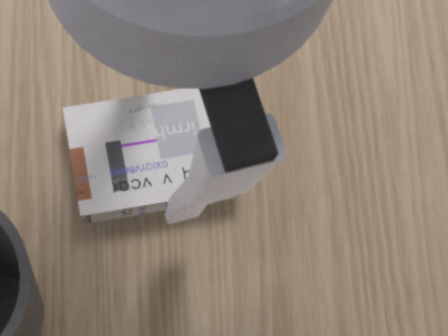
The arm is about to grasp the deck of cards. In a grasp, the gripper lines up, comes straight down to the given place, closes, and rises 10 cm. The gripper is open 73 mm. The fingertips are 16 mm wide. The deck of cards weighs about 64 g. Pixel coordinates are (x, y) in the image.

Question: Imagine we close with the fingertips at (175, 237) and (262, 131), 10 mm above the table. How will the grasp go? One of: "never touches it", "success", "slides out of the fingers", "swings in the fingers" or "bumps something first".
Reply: slides out of the fingers
